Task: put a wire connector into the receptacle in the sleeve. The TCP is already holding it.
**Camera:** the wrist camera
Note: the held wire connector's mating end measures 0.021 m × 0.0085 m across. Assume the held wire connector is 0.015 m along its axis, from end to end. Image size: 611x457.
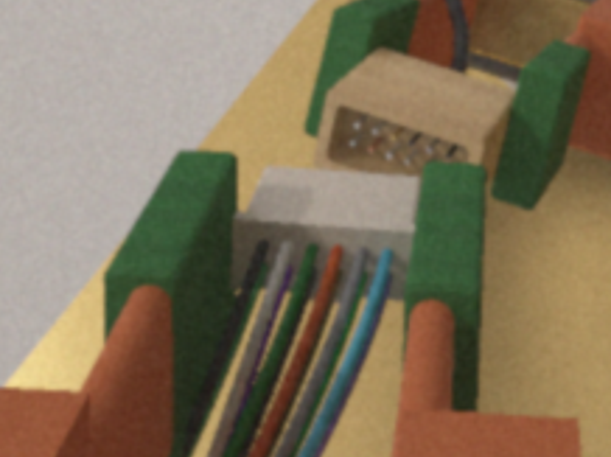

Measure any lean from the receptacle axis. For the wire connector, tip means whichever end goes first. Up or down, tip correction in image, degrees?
Down 3°
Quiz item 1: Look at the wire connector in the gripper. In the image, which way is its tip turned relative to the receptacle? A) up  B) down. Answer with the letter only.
A
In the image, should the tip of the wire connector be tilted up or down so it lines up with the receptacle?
down
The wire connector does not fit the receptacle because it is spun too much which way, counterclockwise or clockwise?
counterclockwise
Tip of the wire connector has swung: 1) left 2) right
1
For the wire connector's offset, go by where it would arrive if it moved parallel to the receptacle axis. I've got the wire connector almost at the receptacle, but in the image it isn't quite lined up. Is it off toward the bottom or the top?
top
